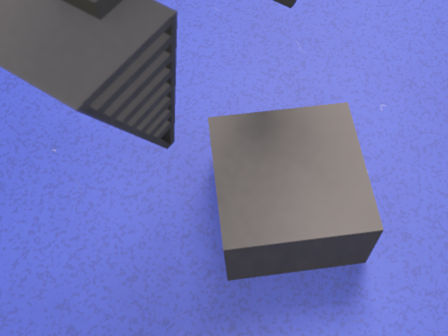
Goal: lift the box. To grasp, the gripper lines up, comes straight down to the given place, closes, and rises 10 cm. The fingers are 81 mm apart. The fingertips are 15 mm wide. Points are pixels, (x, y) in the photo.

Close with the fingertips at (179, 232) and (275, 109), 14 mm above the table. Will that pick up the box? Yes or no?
No
